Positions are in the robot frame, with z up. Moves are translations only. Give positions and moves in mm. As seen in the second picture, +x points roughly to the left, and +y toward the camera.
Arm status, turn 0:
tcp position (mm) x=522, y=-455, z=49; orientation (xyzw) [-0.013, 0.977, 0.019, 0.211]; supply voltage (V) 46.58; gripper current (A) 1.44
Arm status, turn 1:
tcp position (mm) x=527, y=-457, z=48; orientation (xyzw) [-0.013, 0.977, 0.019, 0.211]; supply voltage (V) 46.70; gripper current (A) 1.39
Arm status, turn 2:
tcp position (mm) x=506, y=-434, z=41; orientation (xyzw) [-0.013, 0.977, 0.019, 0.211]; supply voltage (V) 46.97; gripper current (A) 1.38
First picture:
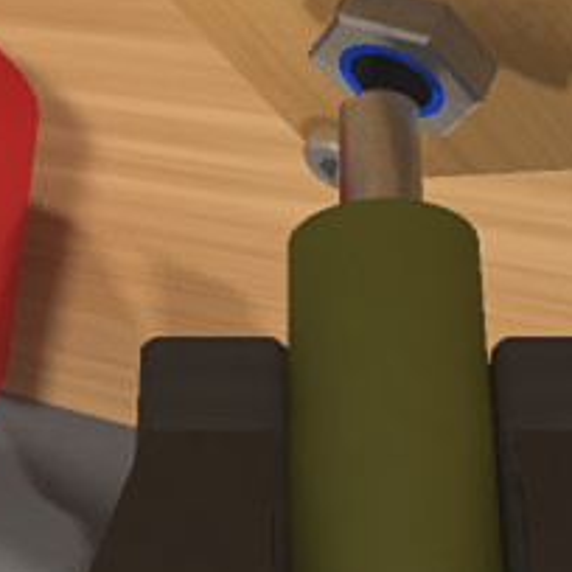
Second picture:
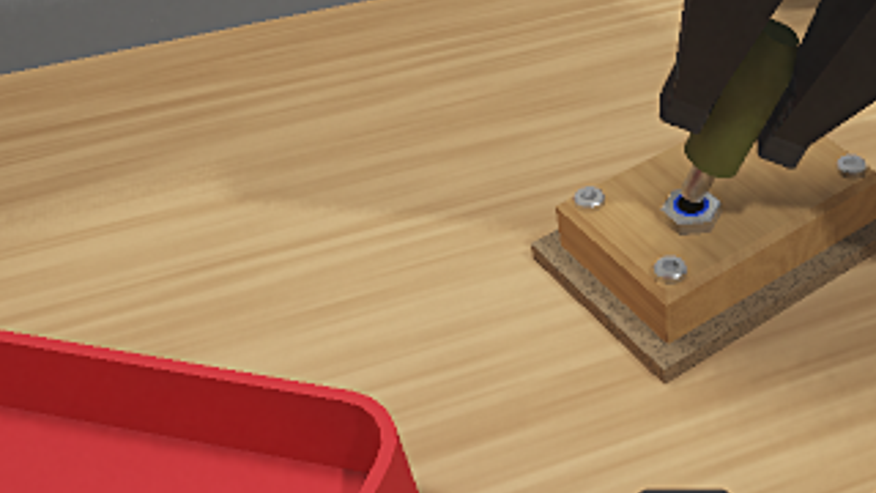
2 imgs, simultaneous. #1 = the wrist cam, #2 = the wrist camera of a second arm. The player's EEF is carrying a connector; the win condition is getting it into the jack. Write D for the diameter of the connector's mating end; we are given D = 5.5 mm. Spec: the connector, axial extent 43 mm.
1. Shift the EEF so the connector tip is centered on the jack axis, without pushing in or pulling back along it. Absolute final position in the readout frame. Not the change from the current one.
x=506, y=-434, z=41
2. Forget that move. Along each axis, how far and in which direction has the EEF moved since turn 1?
x=-21, y=23, z=-7
